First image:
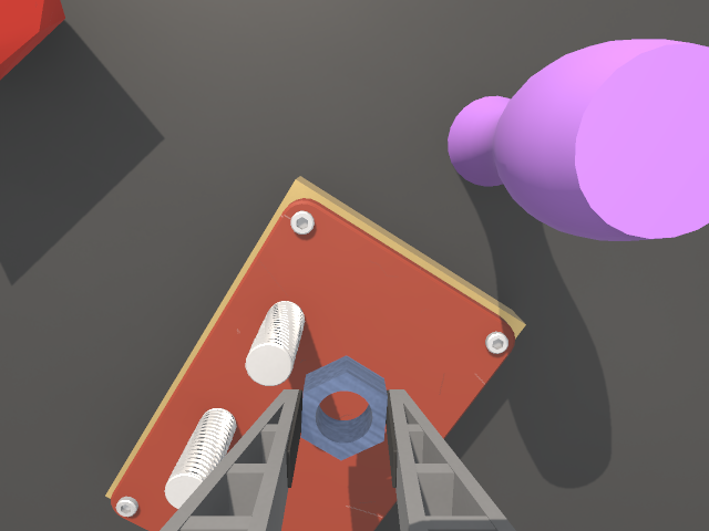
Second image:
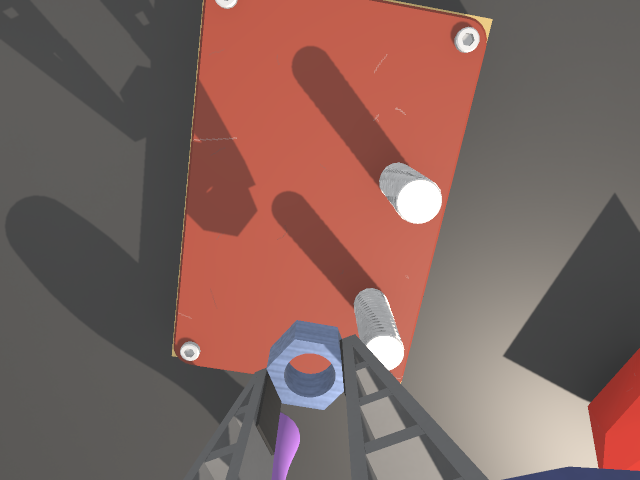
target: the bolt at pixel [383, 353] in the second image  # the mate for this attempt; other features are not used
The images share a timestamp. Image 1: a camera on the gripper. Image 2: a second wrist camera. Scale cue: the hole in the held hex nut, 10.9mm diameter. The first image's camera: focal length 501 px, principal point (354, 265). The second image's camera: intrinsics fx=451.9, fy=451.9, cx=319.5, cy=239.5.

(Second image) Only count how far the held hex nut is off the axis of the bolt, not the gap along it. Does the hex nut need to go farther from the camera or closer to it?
Farther from the camera, by 2.2 mm.

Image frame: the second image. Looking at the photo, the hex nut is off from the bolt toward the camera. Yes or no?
Yes

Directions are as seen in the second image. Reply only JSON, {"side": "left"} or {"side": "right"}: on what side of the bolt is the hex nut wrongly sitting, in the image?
{"side": "left"}

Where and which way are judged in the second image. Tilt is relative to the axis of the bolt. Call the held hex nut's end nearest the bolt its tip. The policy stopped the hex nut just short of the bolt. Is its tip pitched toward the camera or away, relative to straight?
Its tip is pitched toward the camera.

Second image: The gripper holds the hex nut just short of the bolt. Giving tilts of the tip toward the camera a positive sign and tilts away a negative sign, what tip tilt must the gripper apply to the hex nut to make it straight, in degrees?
-2.2°

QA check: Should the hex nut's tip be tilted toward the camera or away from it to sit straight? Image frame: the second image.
The tip should be tilted 2.2° away from the camera.
